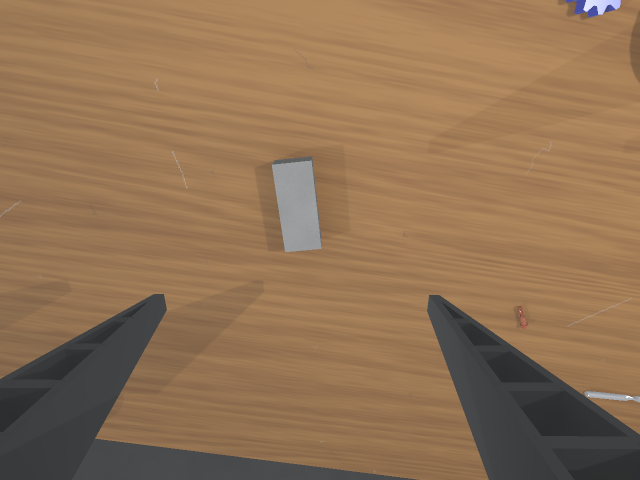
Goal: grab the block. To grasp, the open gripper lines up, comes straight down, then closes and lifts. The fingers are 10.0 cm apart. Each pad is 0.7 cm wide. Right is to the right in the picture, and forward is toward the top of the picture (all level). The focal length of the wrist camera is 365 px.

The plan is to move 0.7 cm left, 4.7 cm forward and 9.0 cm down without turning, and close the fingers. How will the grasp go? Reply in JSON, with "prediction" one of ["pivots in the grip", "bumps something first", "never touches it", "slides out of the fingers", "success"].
{"prediction": "never touches it"}

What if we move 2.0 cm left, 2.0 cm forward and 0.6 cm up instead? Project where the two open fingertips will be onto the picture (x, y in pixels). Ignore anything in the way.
(90, 261) and (379, 262)
